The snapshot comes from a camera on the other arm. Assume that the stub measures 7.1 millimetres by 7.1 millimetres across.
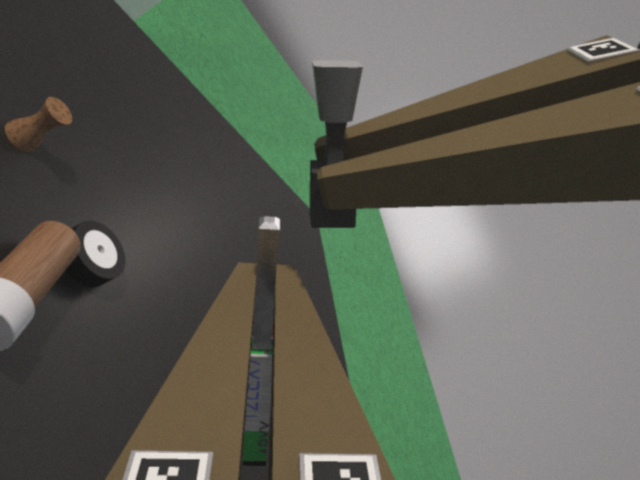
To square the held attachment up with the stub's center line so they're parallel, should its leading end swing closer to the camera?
no

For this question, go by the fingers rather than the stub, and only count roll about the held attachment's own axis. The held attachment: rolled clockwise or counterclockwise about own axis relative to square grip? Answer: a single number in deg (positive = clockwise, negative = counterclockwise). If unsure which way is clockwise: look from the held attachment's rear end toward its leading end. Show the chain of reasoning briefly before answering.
Across its leading end, its midline runs from (310, 220) to (353, 219)
Square in the fingers, that would run from (310, 219) to (353, 219)
So it's rolled about 0°
So: 0
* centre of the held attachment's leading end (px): (331, 219)
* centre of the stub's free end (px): (269, 219)
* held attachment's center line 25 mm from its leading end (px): (334, 149)
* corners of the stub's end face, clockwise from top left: (264, 216), (275, 217), (274, 222), (263, 222)
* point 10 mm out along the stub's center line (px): (271, 194)
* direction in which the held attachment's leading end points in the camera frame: [-0.02, 0.91, 0.42]
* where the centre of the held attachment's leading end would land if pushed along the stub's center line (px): (331, 224)
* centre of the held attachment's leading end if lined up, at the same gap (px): (269, 215)
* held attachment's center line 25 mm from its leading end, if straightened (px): (341, 154)
